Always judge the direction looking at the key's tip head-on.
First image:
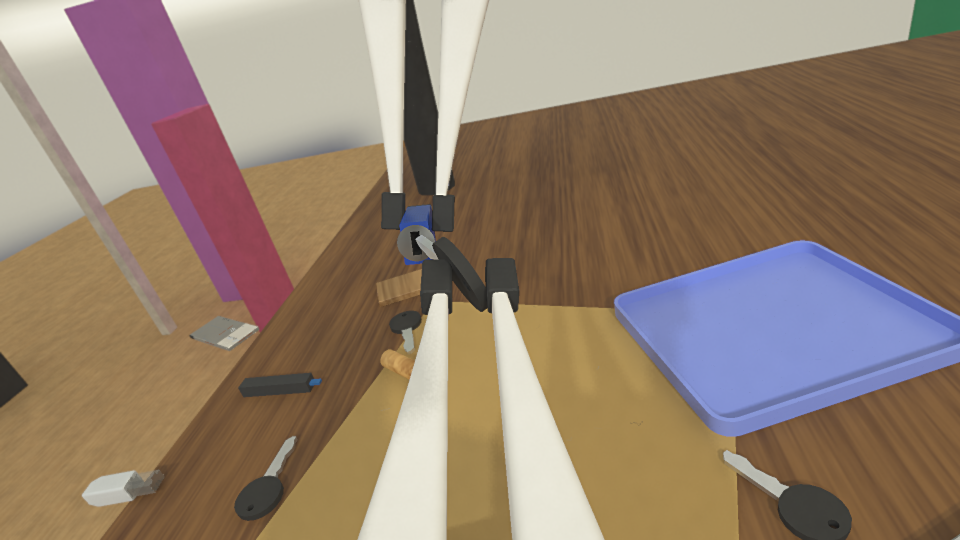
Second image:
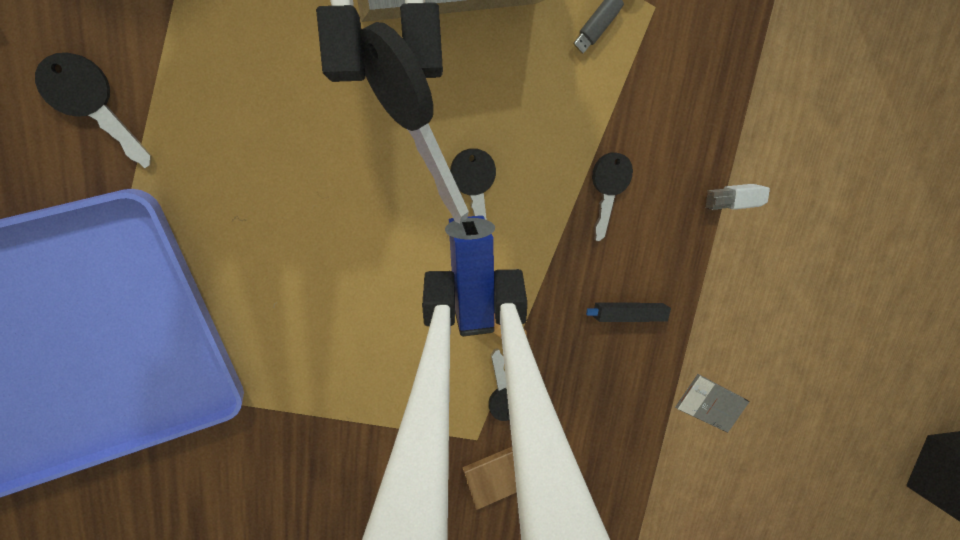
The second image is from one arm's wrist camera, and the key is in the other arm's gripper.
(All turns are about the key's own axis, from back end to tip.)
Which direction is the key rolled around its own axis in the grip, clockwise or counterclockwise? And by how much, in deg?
clockwise, 30 deg
